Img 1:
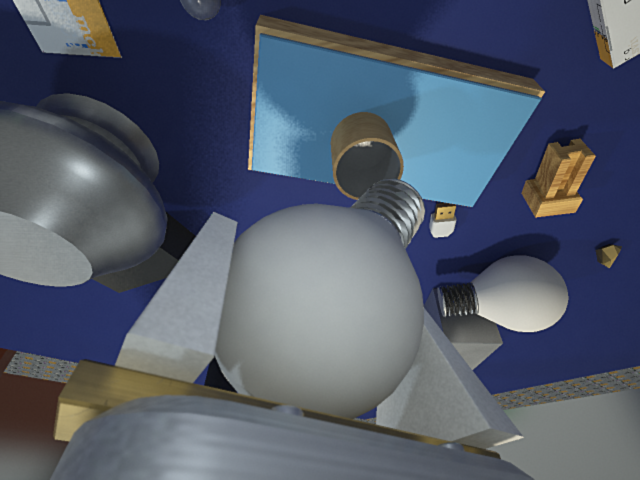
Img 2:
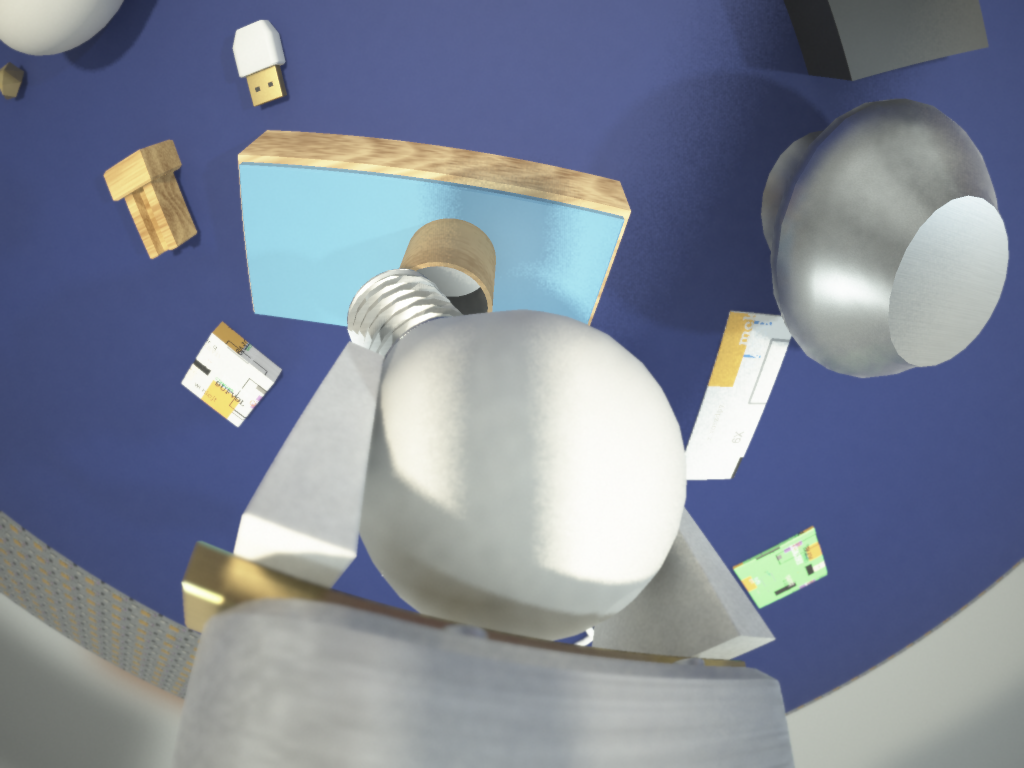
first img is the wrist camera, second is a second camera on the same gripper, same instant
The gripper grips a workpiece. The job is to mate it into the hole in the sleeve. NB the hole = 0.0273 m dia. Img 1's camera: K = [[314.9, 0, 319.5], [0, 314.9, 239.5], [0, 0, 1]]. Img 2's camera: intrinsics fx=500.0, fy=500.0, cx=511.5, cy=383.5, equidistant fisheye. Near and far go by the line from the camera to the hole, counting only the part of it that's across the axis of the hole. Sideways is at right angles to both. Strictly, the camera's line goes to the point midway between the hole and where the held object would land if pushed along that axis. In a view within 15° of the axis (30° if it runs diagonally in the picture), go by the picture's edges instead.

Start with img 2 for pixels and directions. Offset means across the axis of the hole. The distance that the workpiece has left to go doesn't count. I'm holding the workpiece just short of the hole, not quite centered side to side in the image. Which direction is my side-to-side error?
Leftward.

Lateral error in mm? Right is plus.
-12.4 mm

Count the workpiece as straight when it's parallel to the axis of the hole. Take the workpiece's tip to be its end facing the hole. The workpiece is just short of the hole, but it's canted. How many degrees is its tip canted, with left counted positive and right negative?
+31°

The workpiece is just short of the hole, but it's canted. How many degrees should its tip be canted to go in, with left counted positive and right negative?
-31°

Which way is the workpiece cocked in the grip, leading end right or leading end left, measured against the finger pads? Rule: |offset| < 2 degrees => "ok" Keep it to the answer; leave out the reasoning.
Left

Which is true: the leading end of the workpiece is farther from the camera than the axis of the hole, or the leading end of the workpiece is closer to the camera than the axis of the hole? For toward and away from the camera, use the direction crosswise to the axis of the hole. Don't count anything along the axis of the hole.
Closer

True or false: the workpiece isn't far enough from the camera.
True
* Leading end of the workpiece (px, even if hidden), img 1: [395, 205]
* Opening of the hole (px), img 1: [368, 171]
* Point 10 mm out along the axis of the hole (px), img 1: [371, 184]
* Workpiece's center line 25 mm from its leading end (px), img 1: [368, 239]
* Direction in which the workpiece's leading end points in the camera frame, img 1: [0.53, -0.56, 0.64]
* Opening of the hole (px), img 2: [440, 307]
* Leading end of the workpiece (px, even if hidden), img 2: [392, 311]
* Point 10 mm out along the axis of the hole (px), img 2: [435, 328]
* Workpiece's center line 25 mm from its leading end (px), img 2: [432, 365]
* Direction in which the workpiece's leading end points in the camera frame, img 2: [-0.53, -0.59, 0.61]
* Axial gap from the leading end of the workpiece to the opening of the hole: 13.2 mm
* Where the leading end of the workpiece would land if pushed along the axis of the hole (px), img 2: [401, 283]
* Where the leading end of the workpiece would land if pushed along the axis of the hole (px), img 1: [389, 188]

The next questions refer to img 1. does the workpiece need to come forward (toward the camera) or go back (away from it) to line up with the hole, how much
forward, 11.3 mm

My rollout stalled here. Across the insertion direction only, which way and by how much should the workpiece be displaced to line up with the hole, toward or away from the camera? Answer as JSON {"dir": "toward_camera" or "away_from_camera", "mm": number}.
{"dir": "toward_camera", "mm": 11.3}
